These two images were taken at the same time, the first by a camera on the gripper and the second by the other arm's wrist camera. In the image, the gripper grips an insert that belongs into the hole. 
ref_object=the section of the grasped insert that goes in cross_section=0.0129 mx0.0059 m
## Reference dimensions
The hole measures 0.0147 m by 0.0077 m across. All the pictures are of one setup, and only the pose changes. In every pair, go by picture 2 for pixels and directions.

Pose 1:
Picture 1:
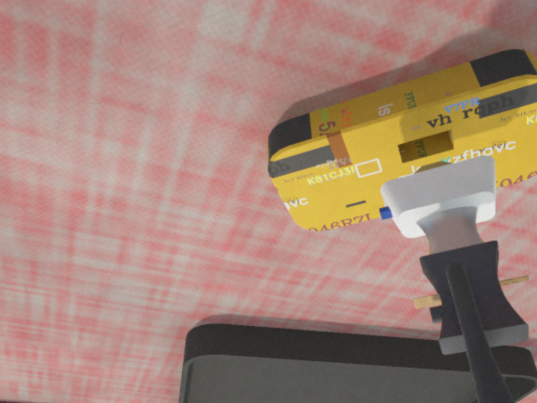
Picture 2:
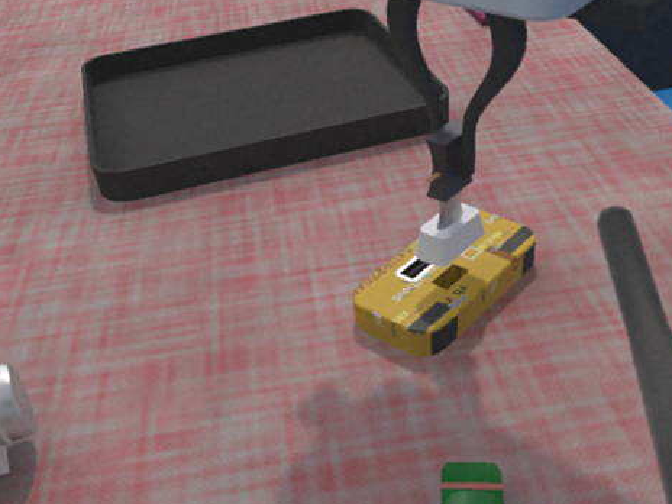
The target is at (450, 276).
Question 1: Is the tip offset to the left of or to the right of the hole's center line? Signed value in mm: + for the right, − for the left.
0.0
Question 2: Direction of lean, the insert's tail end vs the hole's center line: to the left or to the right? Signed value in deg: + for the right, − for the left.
0
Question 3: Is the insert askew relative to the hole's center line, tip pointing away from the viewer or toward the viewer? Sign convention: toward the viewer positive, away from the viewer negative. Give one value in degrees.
0
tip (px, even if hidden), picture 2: (450, 260)

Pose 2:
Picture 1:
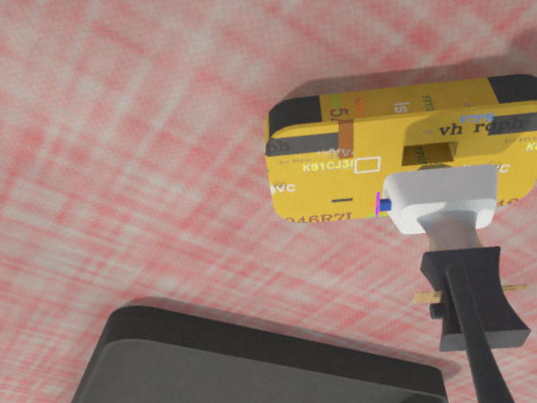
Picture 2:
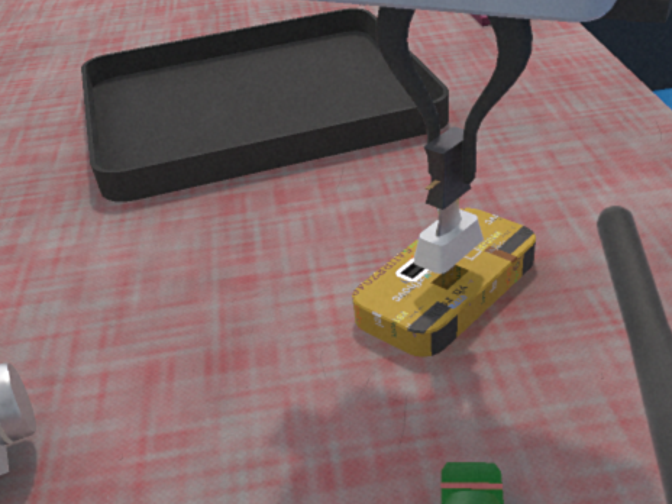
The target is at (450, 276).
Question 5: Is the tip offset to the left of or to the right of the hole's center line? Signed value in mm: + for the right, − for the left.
-0.5
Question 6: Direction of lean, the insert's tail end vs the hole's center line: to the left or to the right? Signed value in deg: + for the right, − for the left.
0
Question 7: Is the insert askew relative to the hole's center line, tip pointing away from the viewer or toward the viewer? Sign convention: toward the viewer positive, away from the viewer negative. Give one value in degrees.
0
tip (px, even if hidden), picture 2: (448, 266)

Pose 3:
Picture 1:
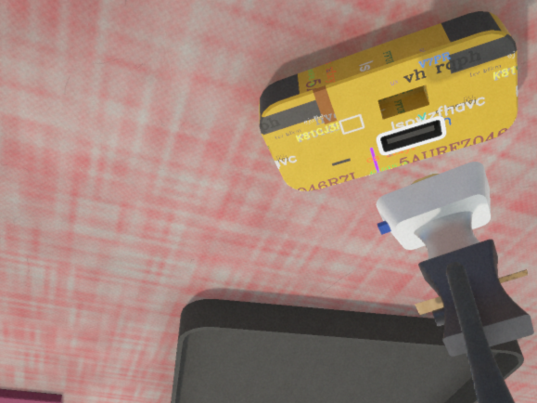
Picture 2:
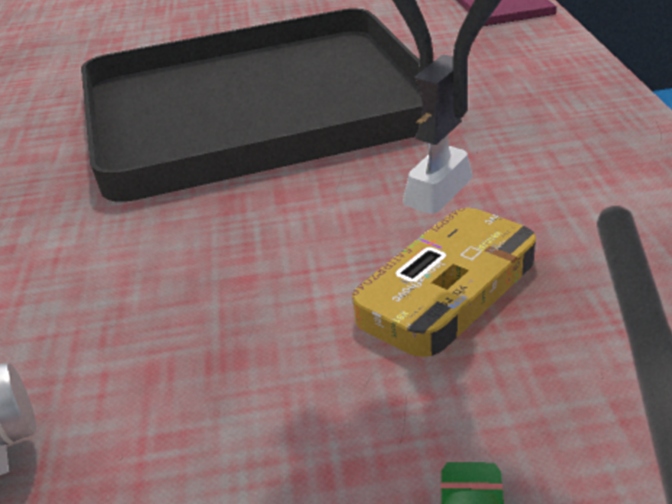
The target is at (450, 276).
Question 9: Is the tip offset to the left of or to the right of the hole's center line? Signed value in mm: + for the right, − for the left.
-4.3
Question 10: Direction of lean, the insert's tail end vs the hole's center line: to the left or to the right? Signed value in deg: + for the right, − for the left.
1
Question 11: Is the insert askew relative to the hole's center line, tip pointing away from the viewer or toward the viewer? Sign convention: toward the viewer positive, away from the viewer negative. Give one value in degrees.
-4
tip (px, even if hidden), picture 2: (437, 206)

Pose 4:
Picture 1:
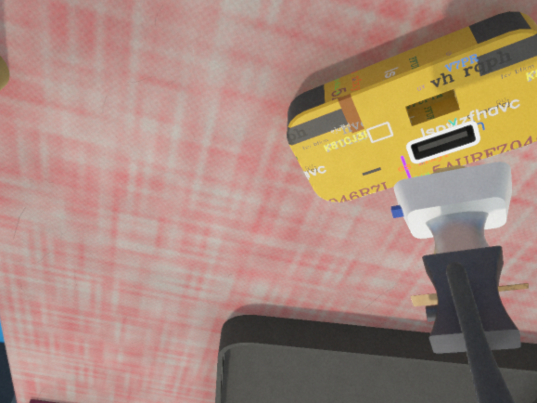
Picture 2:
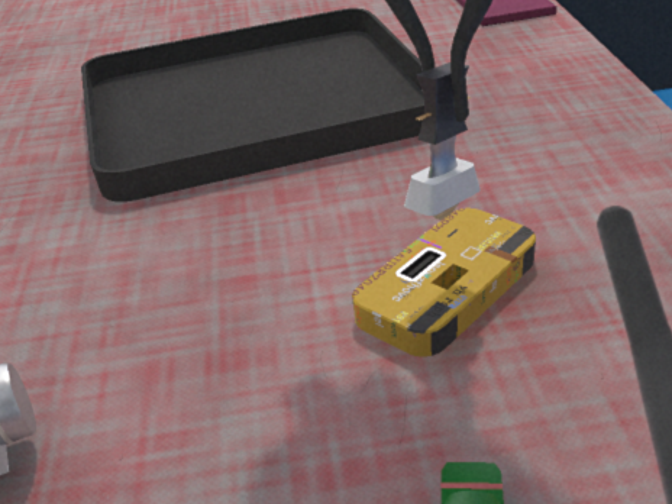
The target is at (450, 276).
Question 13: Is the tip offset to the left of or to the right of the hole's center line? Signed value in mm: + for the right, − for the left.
-2.6
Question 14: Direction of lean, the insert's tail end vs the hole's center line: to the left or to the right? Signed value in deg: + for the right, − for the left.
1
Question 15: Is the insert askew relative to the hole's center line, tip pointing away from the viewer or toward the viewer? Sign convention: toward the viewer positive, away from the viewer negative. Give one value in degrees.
6
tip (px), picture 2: (442, 216)

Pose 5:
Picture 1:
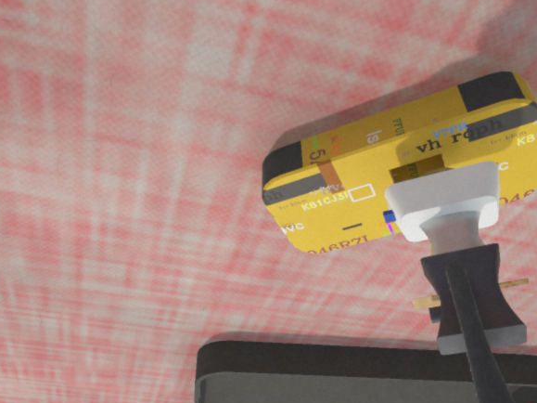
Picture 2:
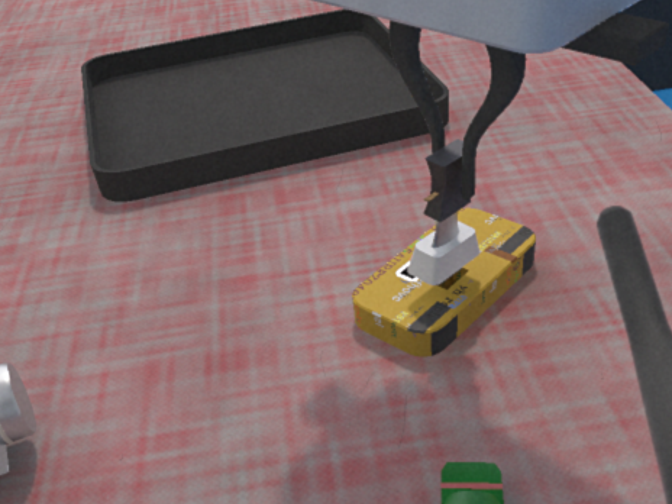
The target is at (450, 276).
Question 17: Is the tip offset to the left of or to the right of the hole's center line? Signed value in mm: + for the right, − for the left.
-2.6
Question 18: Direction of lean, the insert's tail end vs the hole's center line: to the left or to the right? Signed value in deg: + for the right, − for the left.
3
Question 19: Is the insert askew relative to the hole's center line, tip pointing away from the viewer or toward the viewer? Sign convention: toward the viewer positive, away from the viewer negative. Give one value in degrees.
-1
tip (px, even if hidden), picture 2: (443, 277)

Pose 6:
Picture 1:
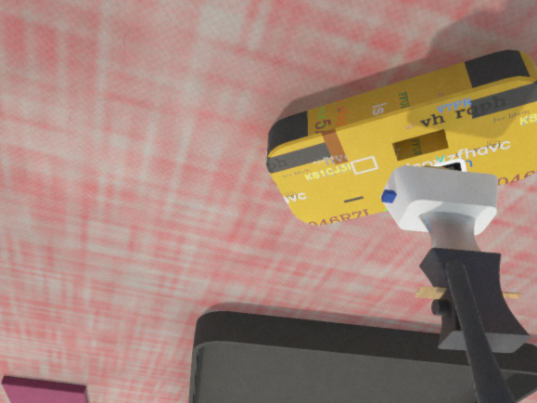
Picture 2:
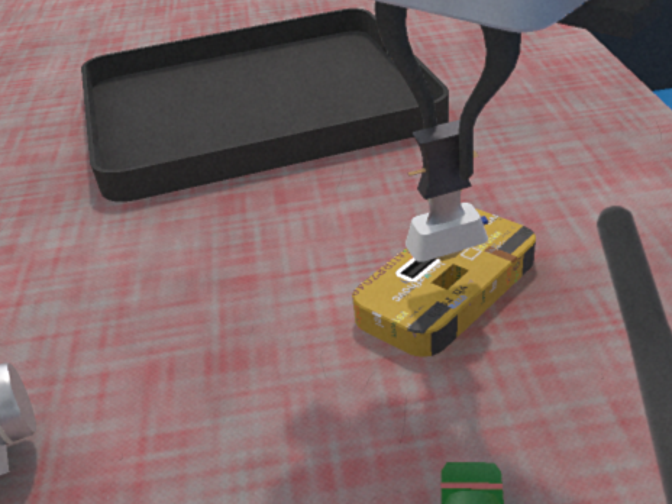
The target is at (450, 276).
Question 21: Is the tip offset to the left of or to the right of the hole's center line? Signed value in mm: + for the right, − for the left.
-1.0
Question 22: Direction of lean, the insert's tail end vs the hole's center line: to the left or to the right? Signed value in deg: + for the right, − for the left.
-2
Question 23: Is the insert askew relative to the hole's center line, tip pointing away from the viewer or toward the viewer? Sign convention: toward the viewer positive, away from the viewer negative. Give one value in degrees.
-3
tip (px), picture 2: (447, 257)
